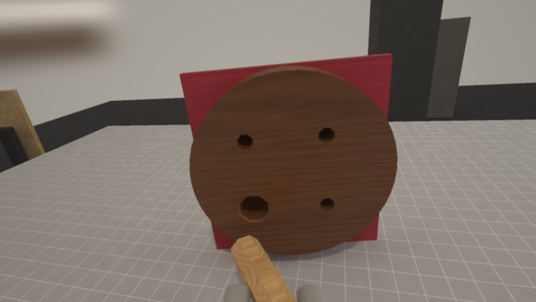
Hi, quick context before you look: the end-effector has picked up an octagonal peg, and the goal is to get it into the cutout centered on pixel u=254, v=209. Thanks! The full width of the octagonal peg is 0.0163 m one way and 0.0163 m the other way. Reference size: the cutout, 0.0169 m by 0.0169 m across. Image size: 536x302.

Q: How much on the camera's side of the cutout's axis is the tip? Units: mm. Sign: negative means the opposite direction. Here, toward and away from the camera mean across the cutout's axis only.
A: -16.5

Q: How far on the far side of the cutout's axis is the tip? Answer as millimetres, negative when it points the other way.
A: 16.5

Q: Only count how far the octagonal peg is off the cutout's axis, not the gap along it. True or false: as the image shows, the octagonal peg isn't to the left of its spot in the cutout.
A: False

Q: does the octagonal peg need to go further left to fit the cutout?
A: no

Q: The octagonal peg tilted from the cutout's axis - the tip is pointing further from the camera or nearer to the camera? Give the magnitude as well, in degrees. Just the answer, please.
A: Further, 4.0°

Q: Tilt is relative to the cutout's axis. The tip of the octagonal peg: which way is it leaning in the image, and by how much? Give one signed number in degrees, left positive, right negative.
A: 26.2°

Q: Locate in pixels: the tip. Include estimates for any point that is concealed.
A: (244, 248)

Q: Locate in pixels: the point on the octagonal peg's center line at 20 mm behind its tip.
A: (258, 273)

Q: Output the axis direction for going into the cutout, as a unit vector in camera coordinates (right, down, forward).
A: [0.02, -0.40, 0.92]

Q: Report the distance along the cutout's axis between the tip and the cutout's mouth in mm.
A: 15.5 mm

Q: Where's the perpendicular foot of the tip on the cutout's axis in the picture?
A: (252, 225)

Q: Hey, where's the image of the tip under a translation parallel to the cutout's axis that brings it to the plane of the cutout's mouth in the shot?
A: (246, 230)
